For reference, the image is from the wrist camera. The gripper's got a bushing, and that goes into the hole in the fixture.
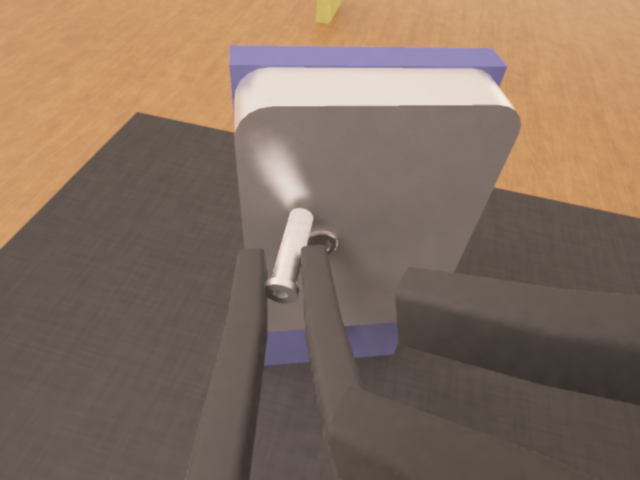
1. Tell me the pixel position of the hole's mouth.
(319, 246)

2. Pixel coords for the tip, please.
(301, 216)

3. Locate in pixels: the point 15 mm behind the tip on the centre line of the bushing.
(290, 255)

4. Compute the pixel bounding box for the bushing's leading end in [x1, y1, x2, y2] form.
[290, 208, 312, 224]

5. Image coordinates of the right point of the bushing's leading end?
(312, 217)

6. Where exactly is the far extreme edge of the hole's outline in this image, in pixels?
(320, 252)

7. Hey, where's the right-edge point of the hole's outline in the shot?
(330, 244)

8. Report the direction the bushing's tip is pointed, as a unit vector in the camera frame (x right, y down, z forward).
[0.17, -0.77, 0.61]

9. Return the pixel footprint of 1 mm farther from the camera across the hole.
1.9

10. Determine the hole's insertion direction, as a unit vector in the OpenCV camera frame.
[-0.13, -0.74, 0.66]

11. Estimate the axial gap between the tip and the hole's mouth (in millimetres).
1.2

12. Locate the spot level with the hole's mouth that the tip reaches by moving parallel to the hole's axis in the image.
(301, 213)

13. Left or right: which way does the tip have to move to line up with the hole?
Right

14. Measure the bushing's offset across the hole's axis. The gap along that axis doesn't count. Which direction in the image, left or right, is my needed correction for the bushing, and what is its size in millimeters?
Right, 4.2 mm

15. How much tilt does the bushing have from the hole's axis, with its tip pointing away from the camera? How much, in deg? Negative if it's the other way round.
-2

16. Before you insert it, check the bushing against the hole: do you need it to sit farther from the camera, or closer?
Farther

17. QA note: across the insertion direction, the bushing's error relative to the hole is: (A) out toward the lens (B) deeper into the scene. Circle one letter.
A
